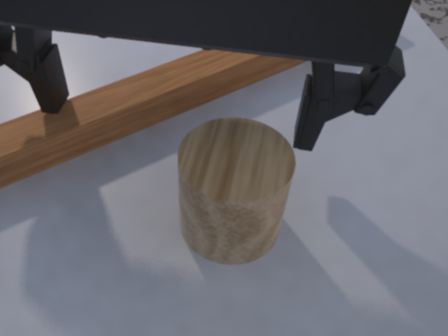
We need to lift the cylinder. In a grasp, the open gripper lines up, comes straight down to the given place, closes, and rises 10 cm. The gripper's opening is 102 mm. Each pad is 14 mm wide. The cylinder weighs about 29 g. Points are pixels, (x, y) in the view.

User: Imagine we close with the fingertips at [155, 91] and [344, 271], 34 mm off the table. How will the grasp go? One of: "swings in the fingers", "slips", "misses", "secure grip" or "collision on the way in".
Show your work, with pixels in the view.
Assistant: Way in: clear.
The fingers overlap it by 4 mm from their tips.
Width at the pads: 39 mm
Once gripped, the pads press on it head-on.
Weight: about 29 g
Center of mass: [232, 191], 1 mm horizontally from the middle of where it's gripped
The pads can hold that.
Answer: secure grip
